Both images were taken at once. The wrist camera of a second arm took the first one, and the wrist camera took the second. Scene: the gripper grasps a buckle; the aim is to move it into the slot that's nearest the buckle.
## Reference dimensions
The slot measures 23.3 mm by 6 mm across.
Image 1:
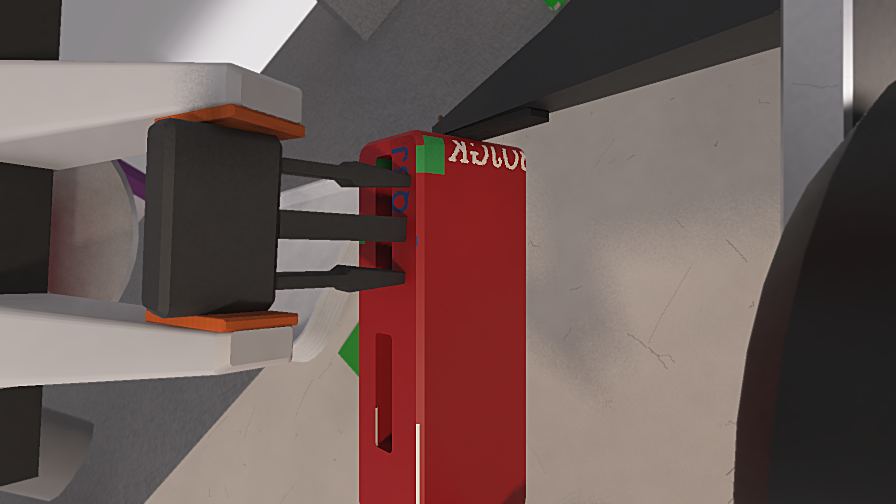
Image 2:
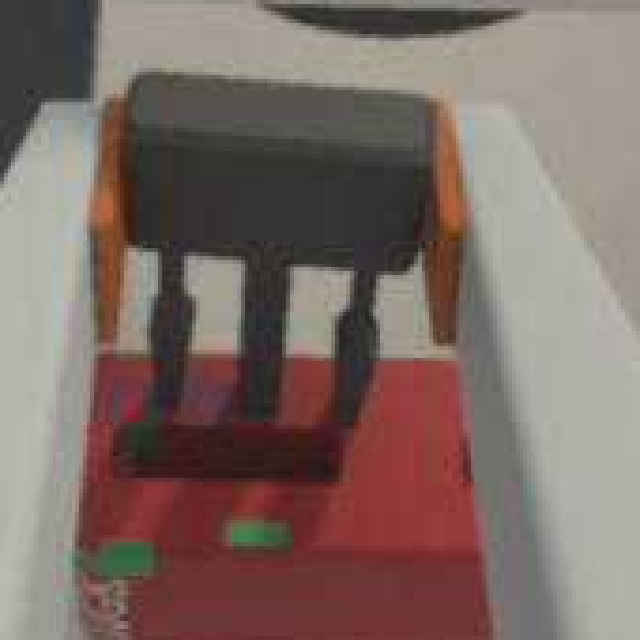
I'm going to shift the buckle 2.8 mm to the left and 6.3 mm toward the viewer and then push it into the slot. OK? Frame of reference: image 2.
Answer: No. Swing the buckle's tail end 6° toward the viewer, pivoting on its leading end. Roll it 5° anticlockwise, as seen from its tail end. Then make that move, and guide it straight in.
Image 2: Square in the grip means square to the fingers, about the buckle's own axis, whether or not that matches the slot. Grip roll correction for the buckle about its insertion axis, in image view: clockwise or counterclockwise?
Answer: counterclockwise
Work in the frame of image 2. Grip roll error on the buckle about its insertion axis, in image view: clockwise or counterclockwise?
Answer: clockwise
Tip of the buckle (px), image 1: (398, 229)
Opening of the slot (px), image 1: (383, 213)
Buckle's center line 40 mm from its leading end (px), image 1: (180, 219)
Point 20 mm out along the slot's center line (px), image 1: (288, 208)
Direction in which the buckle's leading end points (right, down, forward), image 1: [0.69, 0.01, 0.72]
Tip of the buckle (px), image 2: (259, 396)
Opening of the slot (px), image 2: (226, 453)
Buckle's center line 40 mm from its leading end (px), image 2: (277, 137)
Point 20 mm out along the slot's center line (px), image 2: (233, 358)
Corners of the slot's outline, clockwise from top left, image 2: (113, 422), (340, 429), (342, 485), (110, 478)
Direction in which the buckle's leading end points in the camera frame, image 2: [-0.02, 0.73, 0.68]
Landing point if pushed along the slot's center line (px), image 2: (258, 399)
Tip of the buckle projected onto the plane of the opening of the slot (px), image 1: (401, 229)
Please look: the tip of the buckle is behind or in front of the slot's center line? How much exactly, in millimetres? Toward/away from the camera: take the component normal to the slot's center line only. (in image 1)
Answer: In front, 6.3 mm
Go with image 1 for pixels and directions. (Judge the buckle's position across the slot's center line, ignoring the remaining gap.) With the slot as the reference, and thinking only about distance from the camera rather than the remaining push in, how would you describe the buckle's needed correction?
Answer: Further from the camera
